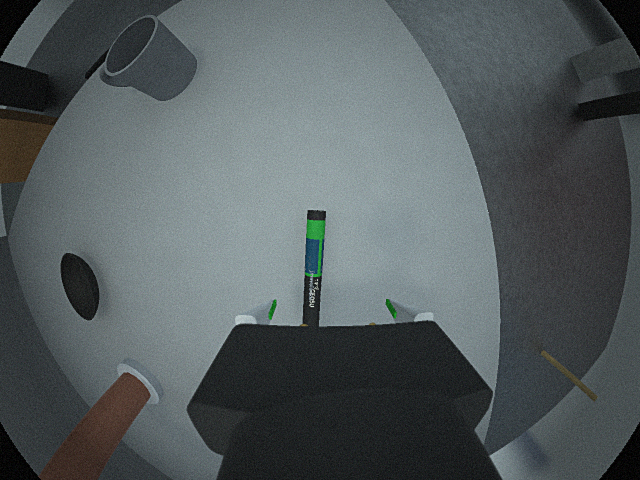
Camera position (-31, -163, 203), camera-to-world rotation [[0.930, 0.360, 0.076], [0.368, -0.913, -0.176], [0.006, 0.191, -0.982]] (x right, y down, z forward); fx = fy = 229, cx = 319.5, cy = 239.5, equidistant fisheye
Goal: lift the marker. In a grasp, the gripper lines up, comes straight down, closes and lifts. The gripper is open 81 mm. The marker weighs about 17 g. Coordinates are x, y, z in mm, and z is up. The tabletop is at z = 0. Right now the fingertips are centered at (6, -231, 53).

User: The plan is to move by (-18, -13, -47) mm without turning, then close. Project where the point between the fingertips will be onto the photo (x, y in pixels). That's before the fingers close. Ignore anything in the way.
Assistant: (306, 285)

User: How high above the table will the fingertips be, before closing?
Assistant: 5 mm

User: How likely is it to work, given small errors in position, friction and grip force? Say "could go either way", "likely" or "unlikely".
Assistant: likely

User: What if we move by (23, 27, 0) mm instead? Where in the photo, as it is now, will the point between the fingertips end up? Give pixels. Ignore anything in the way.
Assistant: (375, 281)

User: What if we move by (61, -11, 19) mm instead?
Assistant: (402, 349)
